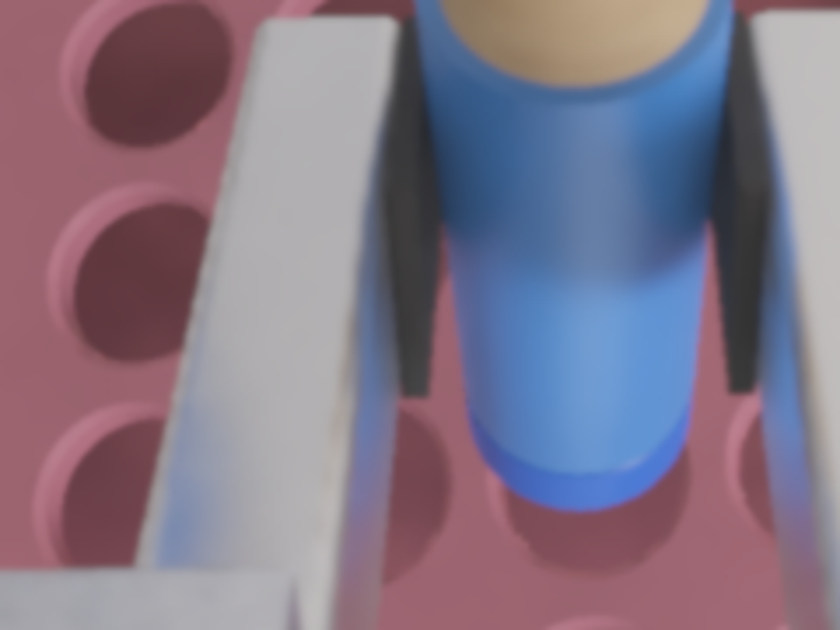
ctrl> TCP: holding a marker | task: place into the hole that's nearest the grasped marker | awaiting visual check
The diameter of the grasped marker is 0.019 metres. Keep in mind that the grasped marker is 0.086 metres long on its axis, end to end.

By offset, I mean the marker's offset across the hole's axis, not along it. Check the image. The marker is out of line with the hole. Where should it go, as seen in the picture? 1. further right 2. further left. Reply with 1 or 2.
2
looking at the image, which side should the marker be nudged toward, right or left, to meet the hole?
left
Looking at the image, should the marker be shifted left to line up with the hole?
Yes
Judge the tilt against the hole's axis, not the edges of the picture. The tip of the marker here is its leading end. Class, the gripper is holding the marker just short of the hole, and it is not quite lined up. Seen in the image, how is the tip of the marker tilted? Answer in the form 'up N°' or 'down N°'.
down 14.2°
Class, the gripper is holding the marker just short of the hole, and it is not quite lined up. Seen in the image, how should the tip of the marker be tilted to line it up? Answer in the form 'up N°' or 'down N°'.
up 14.2°
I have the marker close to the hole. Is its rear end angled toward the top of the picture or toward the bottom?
Top
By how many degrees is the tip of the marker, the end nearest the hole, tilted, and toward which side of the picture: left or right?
8.9° to the left
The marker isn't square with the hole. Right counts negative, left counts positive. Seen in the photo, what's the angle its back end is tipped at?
-8.9°
